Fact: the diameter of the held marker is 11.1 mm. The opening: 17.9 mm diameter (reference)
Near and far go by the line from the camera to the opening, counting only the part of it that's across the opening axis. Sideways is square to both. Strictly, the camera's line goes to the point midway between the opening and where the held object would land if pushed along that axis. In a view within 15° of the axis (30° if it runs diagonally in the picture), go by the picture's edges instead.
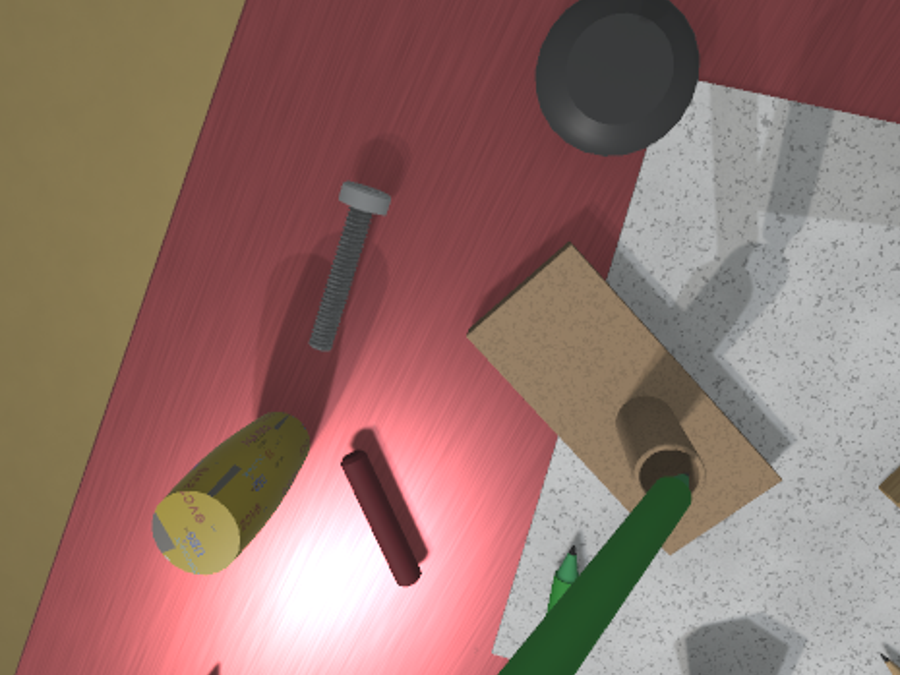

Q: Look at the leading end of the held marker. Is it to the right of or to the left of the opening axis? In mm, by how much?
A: Right, 4.9 mm
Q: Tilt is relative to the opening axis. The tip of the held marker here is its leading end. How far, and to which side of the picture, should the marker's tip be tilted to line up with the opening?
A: 25.7° to the left
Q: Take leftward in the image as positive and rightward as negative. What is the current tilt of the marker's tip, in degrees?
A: -25.7°
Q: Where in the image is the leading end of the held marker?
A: (687, 474)
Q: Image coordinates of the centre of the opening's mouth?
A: (669, 476)
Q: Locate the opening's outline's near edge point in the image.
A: (657, 452)
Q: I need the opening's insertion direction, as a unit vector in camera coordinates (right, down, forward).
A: [0.16, -0.25, 0.96]
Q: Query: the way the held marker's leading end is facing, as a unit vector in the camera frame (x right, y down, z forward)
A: [0.60, -0.25, 0.76]
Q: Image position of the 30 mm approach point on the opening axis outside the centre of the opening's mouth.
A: (692, 524)
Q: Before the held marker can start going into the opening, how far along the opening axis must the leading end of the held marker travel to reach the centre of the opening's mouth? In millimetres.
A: 2.7 mm
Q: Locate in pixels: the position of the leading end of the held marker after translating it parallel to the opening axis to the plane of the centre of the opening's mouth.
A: (685, 470)
